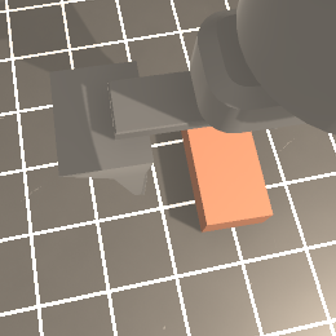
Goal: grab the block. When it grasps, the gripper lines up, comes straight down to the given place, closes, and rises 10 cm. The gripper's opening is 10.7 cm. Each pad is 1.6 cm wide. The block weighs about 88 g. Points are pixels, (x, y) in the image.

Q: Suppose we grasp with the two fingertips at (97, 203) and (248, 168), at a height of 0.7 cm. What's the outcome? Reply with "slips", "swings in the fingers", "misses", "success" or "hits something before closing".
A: hits something before closing
